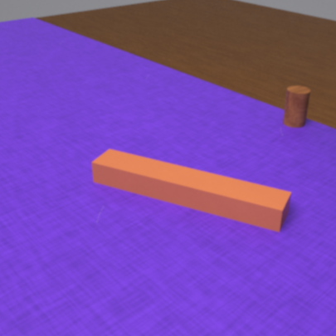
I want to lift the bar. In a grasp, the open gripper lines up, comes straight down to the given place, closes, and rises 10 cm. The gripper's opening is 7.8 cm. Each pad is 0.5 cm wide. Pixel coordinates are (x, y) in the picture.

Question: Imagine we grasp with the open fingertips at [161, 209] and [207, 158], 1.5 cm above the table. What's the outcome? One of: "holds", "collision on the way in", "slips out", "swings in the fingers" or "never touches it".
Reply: holds
